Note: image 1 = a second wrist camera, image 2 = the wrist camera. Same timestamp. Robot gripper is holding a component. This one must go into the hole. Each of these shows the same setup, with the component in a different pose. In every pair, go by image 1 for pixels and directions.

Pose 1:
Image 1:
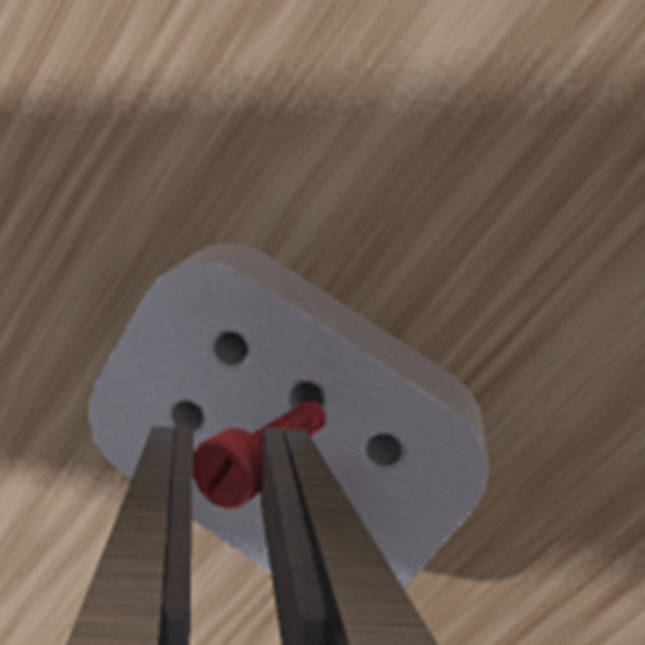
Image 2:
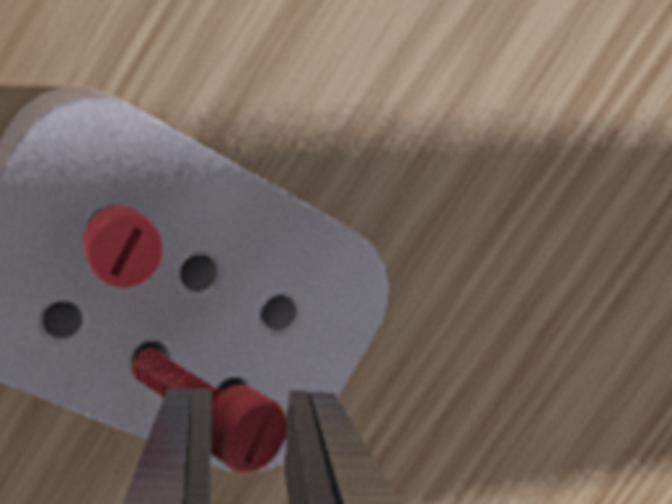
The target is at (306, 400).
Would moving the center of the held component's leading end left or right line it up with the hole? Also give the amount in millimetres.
Left, 1.8 mm
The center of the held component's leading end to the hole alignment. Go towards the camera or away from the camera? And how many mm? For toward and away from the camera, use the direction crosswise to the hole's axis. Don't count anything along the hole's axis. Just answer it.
Towards, 0.4 mm
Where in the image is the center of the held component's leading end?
(312, 415)
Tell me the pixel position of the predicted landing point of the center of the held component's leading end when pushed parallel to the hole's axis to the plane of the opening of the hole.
(315, 407)

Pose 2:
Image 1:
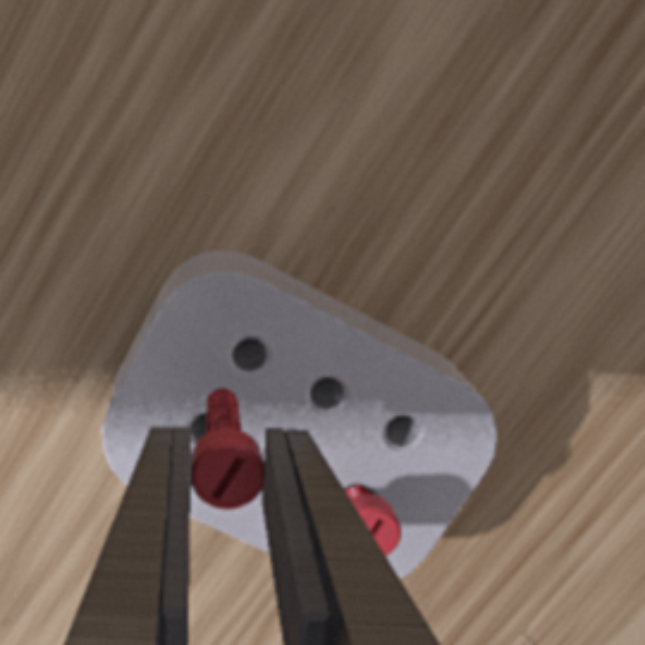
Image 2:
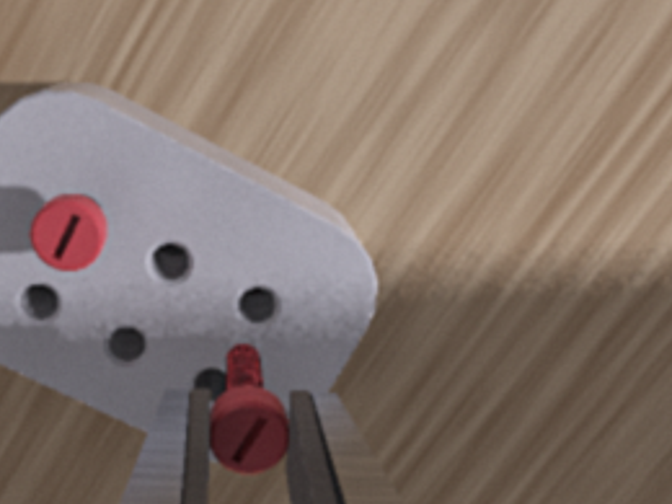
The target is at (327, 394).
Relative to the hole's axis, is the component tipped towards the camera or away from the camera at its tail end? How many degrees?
0°
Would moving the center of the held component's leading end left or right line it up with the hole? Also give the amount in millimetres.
Right, 16.4 mm
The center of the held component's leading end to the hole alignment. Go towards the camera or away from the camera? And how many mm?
Away, 4.7 mm
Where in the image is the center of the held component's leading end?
(222, 402)
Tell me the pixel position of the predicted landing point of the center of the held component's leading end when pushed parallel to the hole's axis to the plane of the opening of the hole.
(221, 392)

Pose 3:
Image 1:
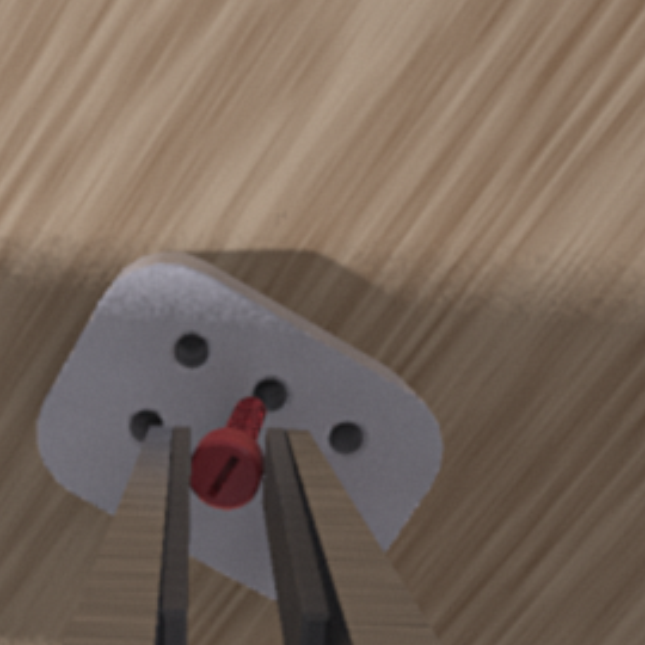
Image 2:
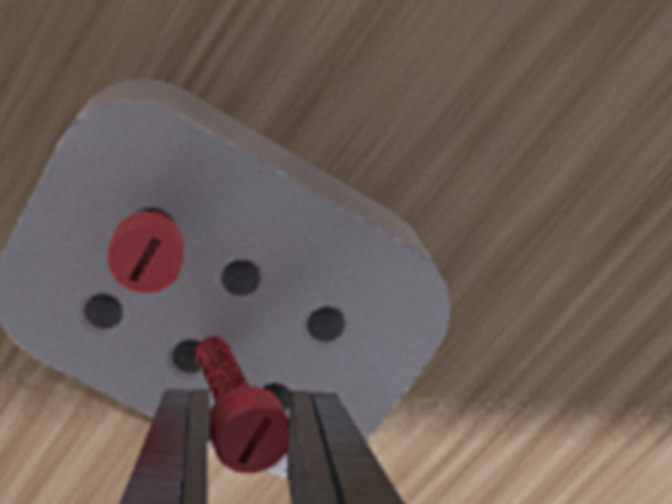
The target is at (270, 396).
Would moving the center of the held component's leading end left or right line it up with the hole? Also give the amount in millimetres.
Right, 3.5 mm
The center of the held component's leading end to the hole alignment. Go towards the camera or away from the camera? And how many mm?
Towards, 1.0 mm
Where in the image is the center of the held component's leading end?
(250, 411)
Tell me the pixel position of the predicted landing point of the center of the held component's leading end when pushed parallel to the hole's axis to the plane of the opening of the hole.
(249, 408)

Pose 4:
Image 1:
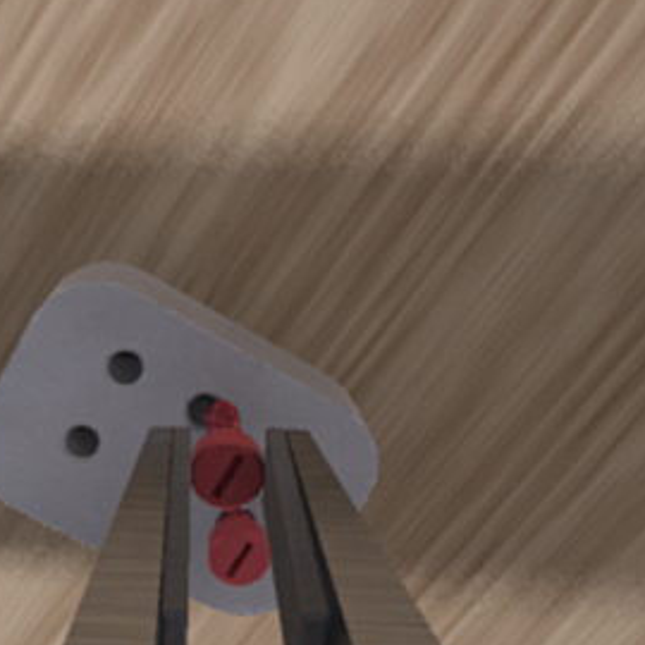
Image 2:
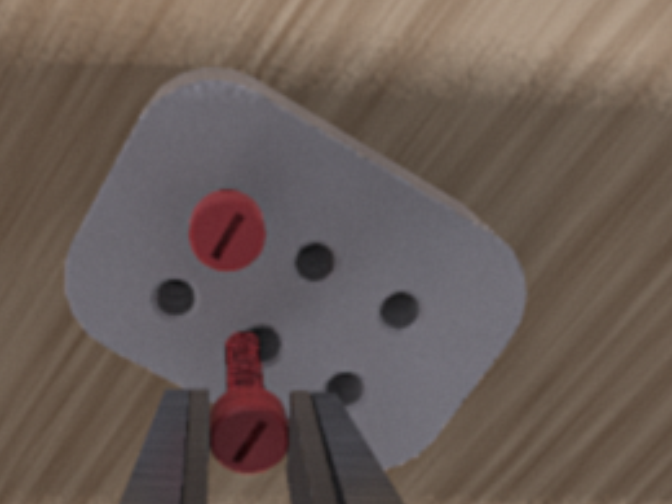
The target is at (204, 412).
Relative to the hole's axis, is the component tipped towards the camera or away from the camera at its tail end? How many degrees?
Towards, 3°
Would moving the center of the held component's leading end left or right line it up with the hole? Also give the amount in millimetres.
Left, 2.8 mm
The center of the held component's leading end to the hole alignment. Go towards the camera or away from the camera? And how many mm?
Towards, 0.4 mm
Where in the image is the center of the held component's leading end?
(222, 414)
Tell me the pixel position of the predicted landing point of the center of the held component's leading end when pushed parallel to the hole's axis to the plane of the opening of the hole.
(222, 413)

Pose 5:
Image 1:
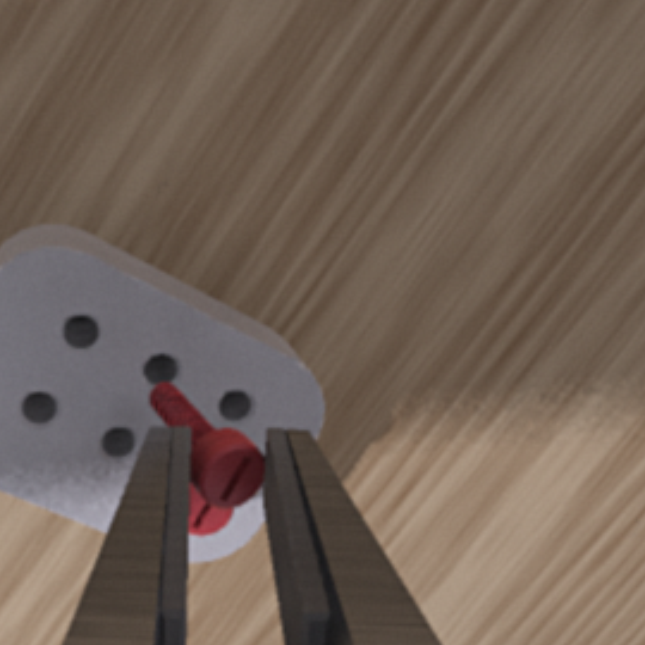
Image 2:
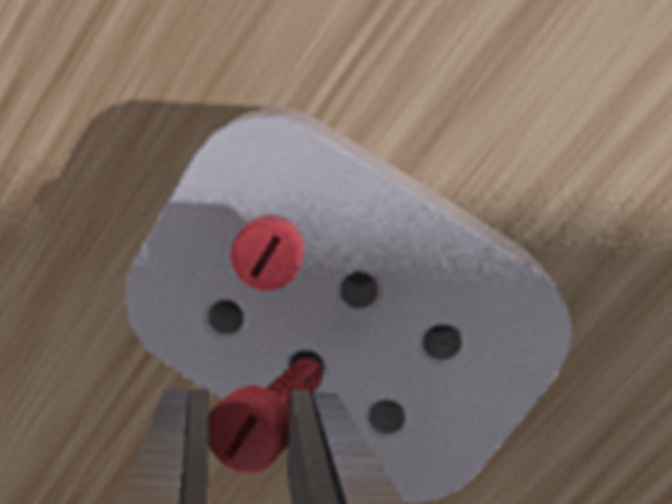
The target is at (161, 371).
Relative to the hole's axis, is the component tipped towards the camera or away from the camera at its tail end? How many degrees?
Away, 6°
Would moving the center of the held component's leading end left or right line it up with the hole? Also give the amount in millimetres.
Right, 1.0 mm
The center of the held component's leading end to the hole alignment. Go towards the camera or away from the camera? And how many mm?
Towards, 1.3 mm
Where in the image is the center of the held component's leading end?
(163, 396)
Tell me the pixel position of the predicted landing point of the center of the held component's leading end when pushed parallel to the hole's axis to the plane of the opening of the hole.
(157, 380)

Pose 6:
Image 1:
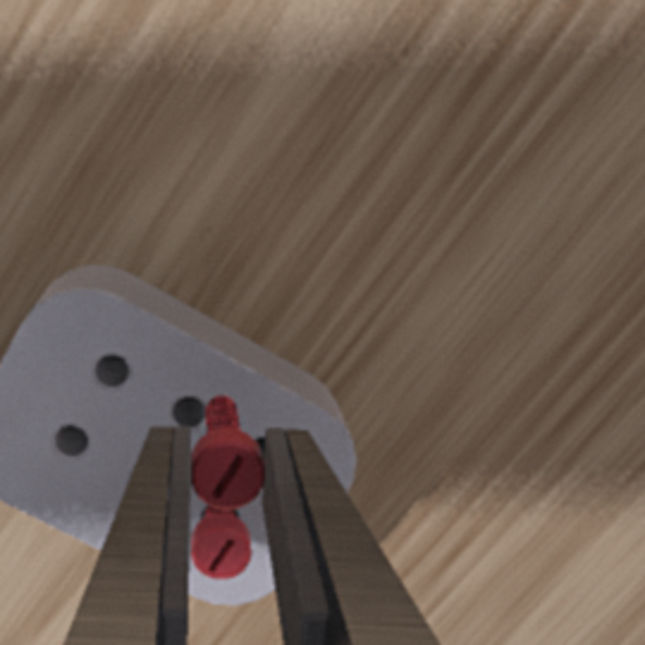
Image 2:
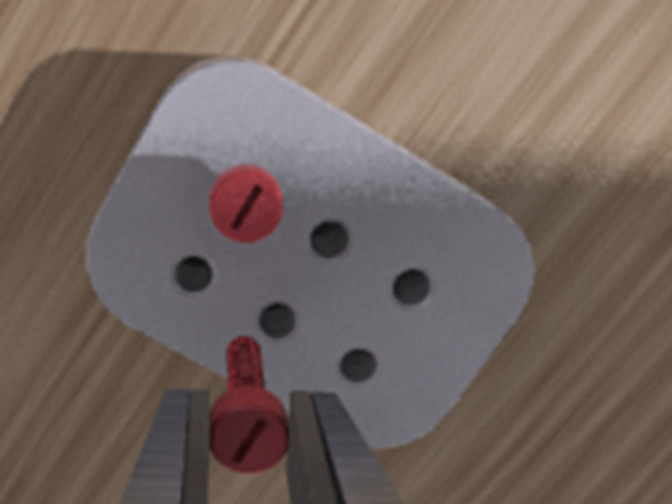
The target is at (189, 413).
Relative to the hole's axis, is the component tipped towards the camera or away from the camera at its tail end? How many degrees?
Towards, 3°
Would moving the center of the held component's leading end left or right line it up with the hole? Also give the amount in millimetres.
Left, 5.1 mm
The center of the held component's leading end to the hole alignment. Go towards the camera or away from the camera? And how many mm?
Away, 2.5 mm
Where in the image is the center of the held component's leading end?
(221, 409)
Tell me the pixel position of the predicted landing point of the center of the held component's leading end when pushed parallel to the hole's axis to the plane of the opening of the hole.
(220, 398)
